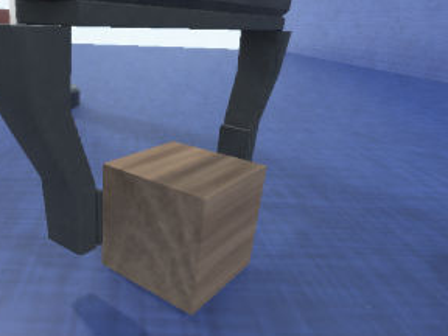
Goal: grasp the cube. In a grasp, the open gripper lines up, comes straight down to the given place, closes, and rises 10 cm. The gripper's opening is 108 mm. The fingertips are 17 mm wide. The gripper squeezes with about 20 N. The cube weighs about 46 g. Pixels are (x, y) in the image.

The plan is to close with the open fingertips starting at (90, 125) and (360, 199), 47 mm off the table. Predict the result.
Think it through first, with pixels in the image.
Way in: clear.
Between the pads: nothing. They close 4 mm short of it.
Answer: The fingers miss it, and close on air.
